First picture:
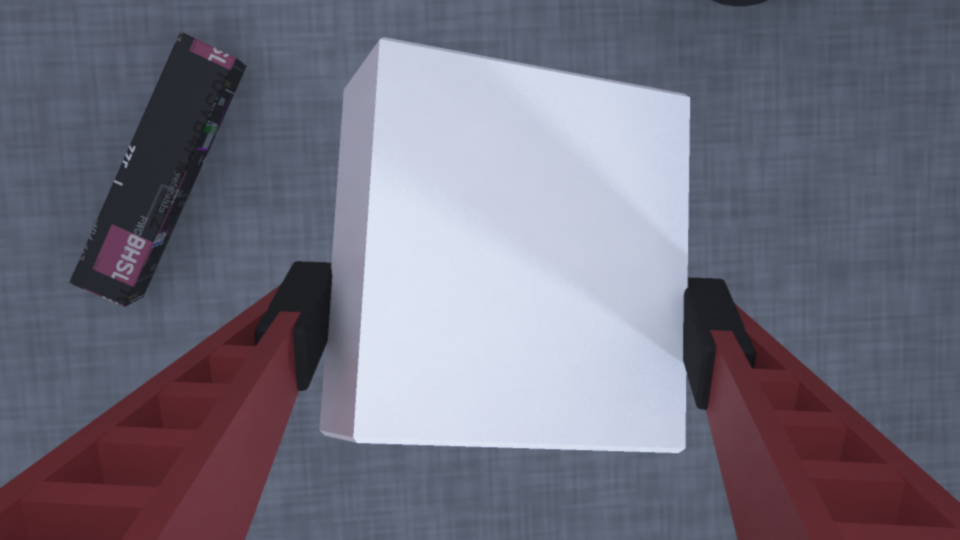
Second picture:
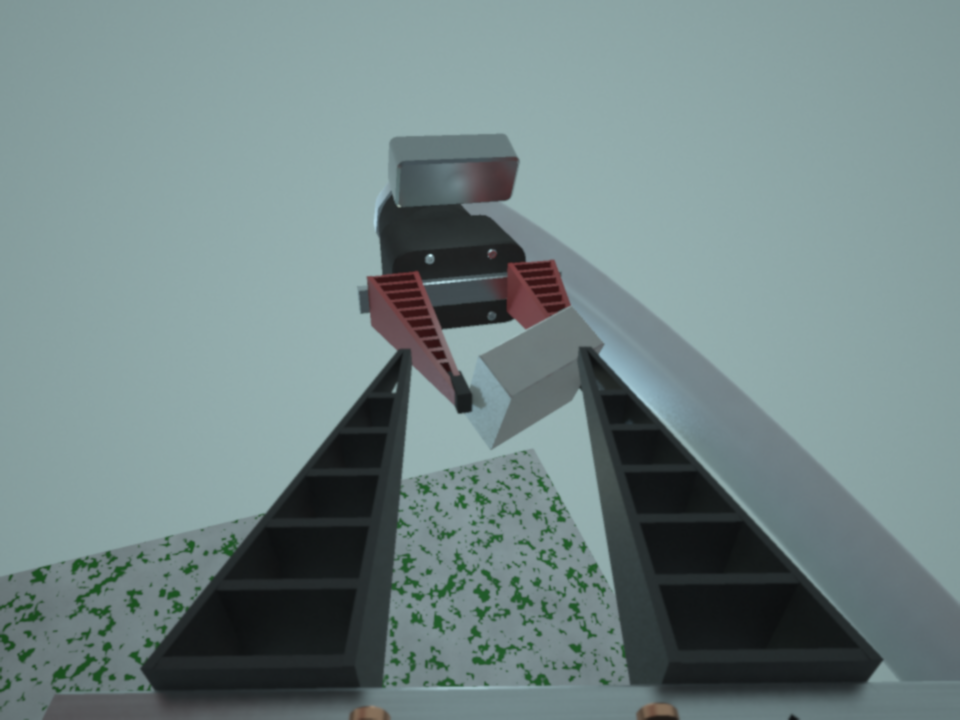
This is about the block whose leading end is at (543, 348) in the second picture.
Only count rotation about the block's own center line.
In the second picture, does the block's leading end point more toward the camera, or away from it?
Toward
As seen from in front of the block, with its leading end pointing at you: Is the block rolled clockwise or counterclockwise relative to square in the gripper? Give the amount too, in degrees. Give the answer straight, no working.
Counterclockwise, 22.6°
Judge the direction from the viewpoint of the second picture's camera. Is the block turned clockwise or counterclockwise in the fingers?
Counterclockwise
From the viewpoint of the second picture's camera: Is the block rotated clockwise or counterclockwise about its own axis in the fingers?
Counterclockwise
